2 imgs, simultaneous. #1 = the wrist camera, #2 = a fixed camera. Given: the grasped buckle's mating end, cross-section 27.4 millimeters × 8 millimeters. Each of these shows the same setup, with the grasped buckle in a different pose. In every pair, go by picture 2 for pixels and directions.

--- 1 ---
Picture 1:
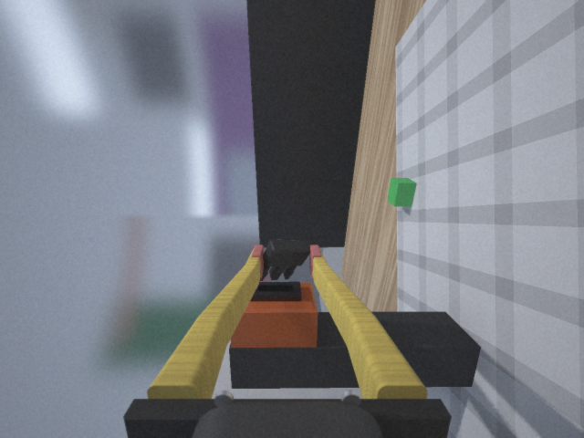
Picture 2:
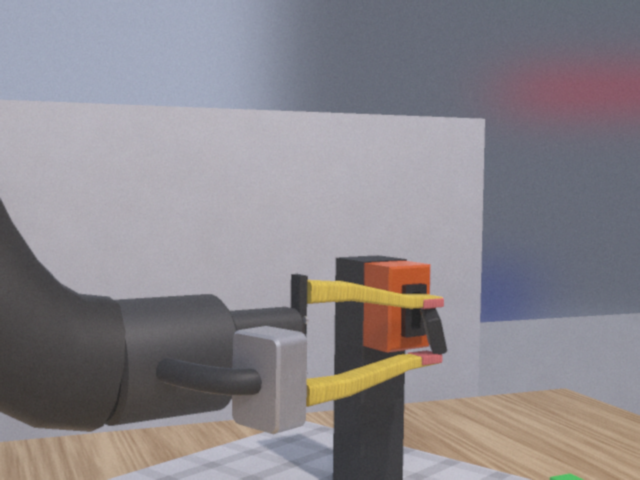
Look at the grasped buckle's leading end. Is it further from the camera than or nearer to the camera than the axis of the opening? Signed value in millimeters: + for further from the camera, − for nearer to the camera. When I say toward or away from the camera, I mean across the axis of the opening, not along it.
-1.4
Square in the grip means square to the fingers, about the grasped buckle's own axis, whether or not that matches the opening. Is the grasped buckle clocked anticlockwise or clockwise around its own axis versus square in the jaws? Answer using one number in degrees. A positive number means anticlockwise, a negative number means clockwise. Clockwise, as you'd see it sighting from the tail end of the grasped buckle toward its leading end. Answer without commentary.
+17
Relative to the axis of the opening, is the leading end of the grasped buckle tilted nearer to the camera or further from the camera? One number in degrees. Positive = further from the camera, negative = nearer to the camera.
+21
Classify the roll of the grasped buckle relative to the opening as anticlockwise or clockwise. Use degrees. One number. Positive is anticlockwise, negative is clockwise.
+22
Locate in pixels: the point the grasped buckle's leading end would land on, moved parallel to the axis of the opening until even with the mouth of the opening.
(415, 307)

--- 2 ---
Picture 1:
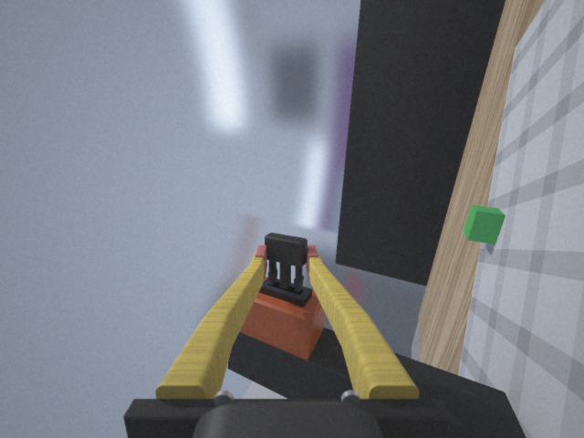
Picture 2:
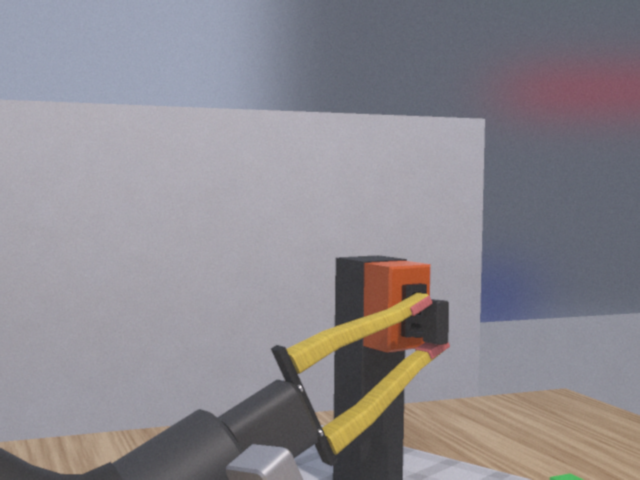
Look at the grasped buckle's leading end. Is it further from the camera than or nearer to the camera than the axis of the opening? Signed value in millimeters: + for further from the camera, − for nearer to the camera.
-9.1
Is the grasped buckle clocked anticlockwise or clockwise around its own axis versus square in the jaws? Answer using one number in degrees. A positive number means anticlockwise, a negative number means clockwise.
-28
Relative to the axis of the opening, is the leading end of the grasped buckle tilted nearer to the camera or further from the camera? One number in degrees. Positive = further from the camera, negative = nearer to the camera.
+6
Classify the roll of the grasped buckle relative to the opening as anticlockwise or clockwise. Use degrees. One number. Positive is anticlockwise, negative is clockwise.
-3
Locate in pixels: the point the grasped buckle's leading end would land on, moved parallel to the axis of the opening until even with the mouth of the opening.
(405, 316)

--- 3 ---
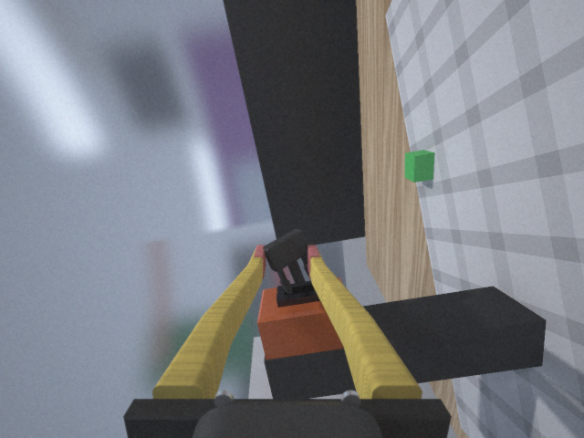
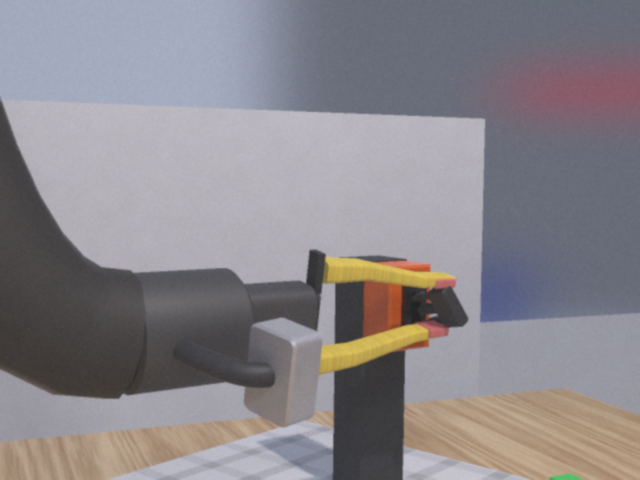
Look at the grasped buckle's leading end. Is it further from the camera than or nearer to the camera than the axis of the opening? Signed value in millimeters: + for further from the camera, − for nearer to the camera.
+2.5
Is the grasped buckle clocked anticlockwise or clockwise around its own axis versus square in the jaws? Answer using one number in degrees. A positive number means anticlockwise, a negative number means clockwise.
+29
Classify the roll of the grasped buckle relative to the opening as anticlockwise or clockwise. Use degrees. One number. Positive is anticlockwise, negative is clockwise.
+29
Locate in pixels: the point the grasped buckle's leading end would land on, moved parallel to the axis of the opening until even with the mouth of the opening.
(419, 309)

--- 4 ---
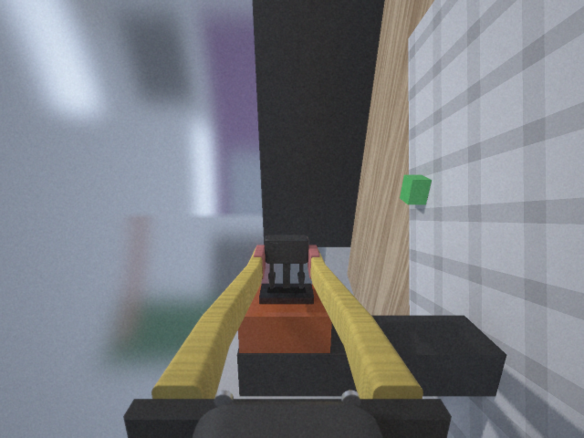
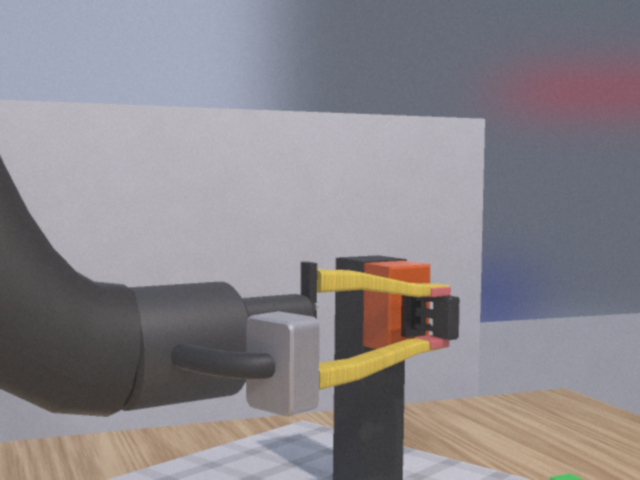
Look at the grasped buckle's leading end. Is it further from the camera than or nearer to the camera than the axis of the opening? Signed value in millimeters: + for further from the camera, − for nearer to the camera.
0.0
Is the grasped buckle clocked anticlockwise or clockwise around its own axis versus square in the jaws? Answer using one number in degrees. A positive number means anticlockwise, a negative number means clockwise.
0
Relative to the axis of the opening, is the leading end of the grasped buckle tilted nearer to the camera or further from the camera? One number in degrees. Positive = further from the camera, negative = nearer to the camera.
0
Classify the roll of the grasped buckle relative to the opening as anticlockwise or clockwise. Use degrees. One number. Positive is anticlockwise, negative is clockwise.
0
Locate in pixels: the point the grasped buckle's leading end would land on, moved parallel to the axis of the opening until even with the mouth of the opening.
(416, 310)
